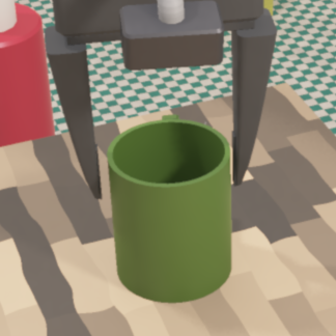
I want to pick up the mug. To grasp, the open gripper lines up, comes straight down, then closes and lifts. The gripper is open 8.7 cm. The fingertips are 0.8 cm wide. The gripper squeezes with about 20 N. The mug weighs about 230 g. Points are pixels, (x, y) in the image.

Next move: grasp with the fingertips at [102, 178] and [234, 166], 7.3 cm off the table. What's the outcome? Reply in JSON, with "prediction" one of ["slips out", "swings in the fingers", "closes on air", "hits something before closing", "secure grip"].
{"prediction": "secure grip"}
